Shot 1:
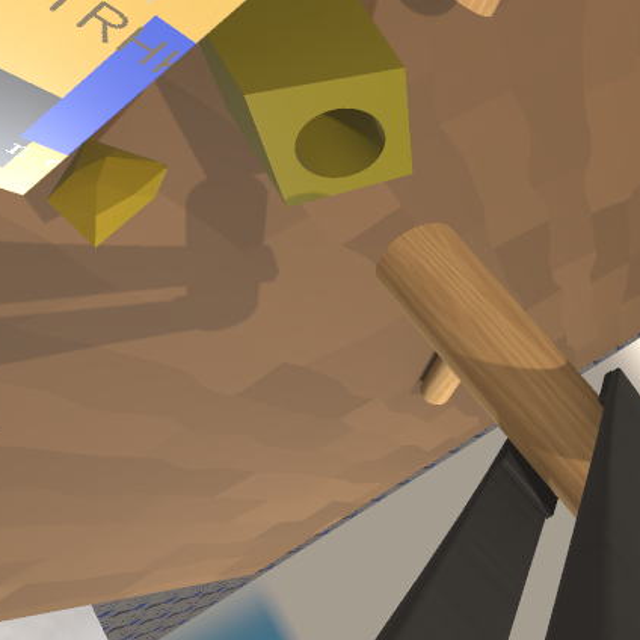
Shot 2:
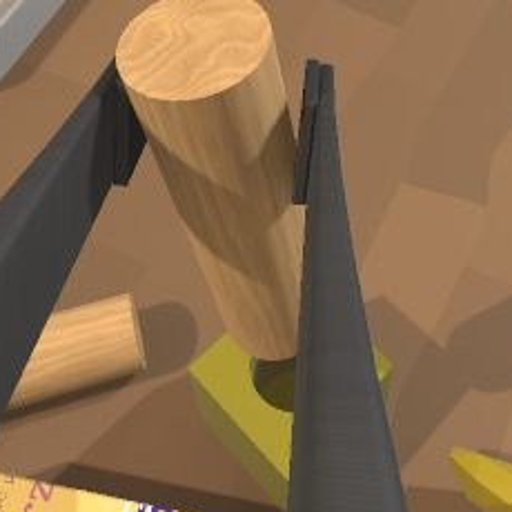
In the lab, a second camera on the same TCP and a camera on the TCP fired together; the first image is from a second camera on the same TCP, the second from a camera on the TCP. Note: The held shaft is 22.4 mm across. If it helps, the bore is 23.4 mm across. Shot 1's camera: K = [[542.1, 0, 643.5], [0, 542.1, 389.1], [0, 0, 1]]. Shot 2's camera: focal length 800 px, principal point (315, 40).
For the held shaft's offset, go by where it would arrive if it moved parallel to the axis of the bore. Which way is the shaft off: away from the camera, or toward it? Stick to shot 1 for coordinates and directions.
toward
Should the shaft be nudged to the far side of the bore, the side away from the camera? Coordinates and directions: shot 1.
Yes
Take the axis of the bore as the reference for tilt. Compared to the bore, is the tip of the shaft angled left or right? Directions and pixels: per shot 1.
Left.
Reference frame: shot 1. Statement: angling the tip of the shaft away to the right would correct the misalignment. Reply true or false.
true
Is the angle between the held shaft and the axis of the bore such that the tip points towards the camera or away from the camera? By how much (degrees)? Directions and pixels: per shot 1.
1° away
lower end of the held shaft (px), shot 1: (417, 258)
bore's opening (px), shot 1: (342, 145)
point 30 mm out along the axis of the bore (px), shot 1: (397, 231)
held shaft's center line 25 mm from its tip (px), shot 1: (480, 331)
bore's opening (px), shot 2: (295, 364)
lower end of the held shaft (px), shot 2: (277, 308)
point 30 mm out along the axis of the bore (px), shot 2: (294, 313)
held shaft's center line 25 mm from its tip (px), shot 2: (257, 246)
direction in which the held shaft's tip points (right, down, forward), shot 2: [0.12, 0.71, 0.70]
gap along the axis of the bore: 42.5 mm
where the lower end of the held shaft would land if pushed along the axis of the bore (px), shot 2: (281, 382)
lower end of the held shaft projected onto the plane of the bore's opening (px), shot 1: (335, 129)
